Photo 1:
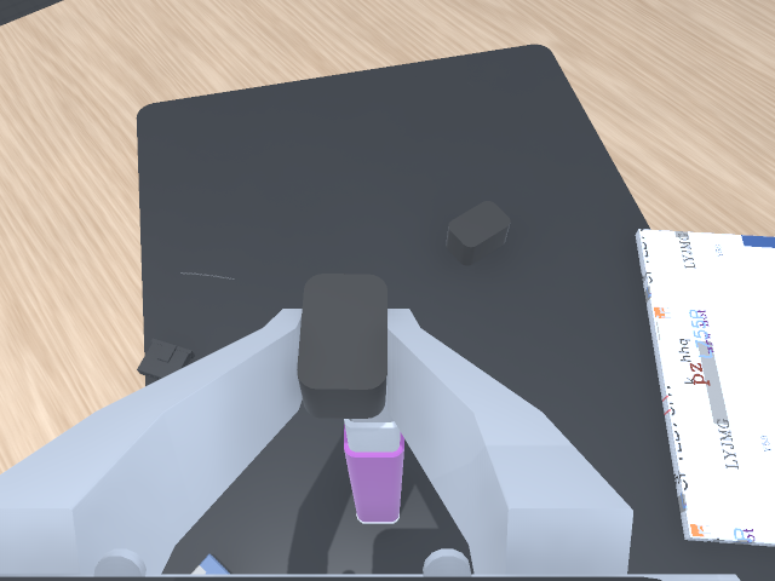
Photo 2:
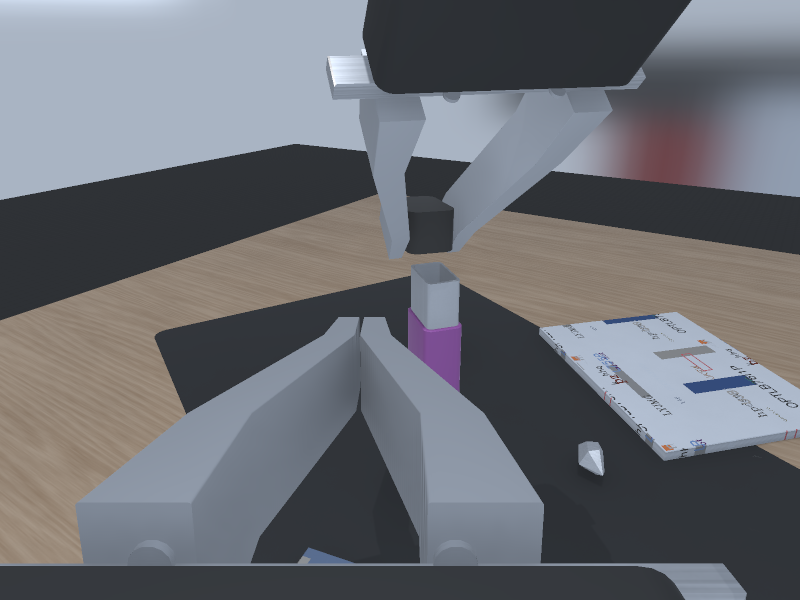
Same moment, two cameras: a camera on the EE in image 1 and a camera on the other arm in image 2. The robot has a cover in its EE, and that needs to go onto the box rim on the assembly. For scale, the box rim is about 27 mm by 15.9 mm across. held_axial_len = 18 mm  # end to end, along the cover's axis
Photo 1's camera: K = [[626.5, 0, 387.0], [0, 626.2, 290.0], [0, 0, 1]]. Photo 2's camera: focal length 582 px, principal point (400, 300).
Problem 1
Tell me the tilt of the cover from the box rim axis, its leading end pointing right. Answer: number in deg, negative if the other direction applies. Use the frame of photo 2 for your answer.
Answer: -1
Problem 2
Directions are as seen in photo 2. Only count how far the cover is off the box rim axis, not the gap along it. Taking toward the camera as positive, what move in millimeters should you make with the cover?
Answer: -2.6 mm
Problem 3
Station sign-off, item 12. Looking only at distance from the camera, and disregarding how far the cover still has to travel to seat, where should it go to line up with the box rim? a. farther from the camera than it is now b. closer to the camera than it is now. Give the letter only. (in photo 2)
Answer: a
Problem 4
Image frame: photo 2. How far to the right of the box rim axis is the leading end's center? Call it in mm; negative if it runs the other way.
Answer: -6.4
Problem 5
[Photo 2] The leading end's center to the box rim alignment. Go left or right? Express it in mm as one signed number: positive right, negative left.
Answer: 6.4
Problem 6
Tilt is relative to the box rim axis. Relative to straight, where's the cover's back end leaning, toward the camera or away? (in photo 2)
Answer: It's leaning away from the camera.
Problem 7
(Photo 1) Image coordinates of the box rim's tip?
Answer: (373, 382)
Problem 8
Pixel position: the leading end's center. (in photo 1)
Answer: (346, 361)
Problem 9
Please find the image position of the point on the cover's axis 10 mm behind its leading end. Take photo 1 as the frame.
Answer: (345, 344)
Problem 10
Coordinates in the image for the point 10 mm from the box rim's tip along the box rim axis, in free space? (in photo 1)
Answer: (372, 368)
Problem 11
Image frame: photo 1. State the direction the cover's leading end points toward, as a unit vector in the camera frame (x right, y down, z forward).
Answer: [-0.03, 0.54, 0.84]
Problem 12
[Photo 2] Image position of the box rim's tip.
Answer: (434, 272)
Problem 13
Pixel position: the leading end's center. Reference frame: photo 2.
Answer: (420, 243)
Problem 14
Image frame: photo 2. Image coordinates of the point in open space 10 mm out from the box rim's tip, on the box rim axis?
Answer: (434, 252)
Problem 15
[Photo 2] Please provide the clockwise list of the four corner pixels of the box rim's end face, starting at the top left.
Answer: (409, 265), (440, 261), (461, 280), (428, 284)
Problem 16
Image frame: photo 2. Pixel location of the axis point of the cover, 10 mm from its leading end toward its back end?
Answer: (421, 221)
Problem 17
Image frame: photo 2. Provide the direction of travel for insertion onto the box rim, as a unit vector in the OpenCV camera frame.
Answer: [0.01, 0.92, 0.40]
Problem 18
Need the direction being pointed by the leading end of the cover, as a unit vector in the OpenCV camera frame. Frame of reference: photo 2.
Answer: [-0.01, 0.93, 0.36]
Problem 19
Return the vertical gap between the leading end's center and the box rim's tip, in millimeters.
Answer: 15.0
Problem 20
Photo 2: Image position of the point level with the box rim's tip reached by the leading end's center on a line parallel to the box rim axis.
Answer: (420, 274)
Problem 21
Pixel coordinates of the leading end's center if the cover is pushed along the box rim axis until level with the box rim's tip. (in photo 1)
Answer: (349, 383)
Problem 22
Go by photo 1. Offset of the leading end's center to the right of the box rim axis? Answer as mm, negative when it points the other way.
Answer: -6.9
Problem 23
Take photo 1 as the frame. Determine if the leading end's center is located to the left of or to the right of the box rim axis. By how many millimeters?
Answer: 6.9 mm left
